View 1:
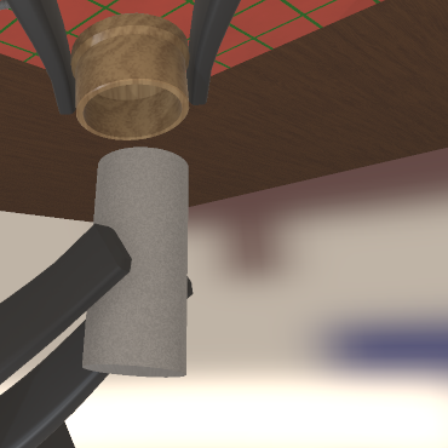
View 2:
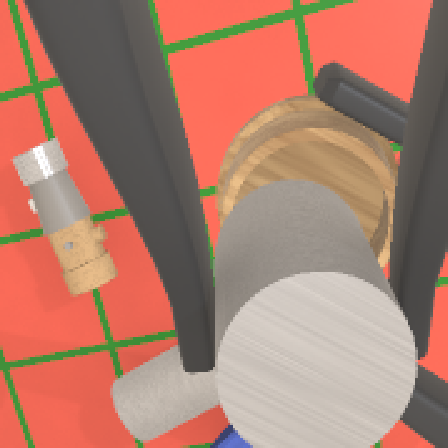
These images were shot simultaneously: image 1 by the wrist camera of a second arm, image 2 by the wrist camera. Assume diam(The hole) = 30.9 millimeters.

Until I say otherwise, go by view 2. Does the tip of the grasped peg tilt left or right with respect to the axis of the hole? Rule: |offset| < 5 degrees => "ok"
ok
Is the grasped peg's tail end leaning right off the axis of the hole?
Yes
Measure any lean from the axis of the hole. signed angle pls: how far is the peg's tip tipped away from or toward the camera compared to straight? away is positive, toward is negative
+4°
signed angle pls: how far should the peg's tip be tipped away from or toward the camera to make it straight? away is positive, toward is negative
-4°
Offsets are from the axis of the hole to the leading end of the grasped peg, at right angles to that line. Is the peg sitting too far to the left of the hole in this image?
Yes
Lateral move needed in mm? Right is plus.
3.9 mm
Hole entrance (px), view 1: (132, 113)
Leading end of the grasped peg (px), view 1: (142, 169)
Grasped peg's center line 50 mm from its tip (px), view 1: (135, 333)
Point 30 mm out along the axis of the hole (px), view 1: (136, 201)
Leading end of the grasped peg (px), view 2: (289, 258)
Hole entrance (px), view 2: (309, 224)
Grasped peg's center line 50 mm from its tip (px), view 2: (310, 348)
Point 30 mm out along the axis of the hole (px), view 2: (312, 278)
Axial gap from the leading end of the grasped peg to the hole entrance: 18.0 mm
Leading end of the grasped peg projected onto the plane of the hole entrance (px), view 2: (289, 227)
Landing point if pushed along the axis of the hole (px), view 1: (139, 118)
